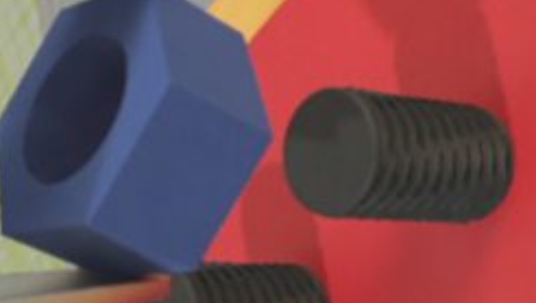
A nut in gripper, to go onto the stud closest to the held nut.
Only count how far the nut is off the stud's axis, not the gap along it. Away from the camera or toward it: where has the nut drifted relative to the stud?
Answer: Toward it
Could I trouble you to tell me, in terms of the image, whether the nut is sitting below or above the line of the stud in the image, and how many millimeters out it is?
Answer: Below, 3 mm
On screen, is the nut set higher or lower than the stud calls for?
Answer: lower
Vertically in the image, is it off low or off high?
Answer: Low
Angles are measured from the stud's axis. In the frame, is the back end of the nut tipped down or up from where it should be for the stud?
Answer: up
